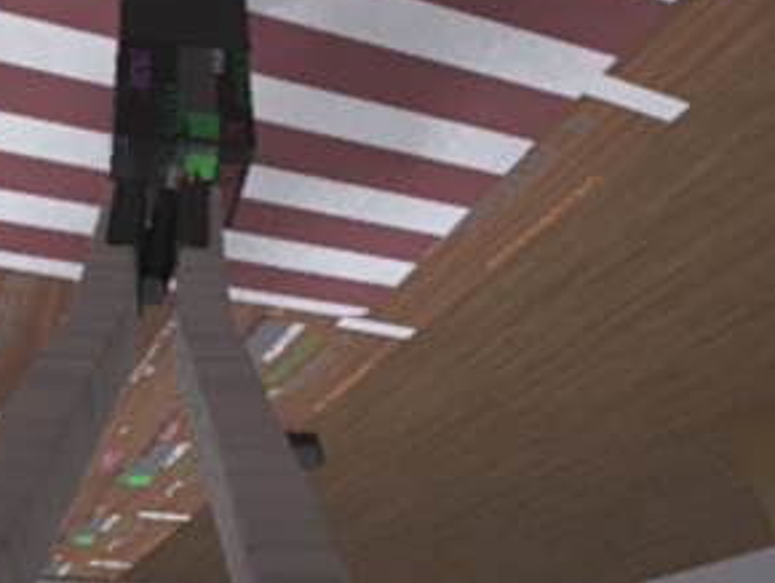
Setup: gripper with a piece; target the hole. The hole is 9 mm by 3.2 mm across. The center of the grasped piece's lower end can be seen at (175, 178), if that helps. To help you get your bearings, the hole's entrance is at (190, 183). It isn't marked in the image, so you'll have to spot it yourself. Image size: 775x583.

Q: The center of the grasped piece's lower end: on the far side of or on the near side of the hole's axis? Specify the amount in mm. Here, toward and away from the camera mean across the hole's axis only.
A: 6 mm to the near side
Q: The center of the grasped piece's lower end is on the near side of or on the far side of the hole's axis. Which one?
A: near side
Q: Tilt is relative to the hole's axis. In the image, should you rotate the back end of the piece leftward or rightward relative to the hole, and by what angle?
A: Rightward, 8°
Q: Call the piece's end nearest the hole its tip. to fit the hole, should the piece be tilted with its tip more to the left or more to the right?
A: left
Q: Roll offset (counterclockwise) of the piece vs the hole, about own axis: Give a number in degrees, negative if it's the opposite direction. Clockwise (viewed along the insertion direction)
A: +8
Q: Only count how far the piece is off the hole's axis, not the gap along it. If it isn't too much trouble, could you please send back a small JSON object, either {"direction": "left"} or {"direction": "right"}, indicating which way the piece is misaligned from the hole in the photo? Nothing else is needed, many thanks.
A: {"direction": "left"}
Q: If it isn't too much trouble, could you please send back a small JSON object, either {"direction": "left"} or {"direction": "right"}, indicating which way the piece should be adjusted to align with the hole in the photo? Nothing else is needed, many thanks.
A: {"direction": "right"}
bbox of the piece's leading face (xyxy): [168, 164, 181, 192]
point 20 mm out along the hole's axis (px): (191, 264)
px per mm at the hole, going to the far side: 3.1
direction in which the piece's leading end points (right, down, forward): [0.11, -0.78, 0.62]
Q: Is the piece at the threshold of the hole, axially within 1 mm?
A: no
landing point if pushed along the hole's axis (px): (175, 165)
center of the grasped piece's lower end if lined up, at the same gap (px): (190, 197)
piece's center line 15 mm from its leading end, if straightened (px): (175, 240)
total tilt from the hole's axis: 9 degrees
